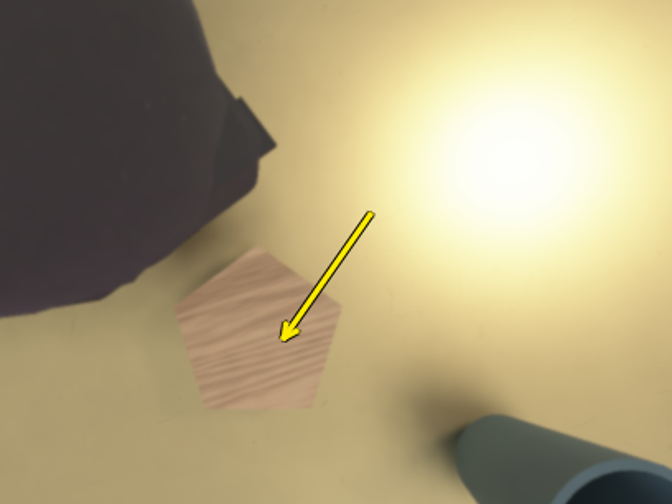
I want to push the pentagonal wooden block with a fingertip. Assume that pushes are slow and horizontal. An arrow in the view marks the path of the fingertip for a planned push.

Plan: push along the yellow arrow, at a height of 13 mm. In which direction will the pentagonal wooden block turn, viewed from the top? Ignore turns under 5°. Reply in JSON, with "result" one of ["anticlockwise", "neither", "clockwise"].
{"result": "clockwise"}
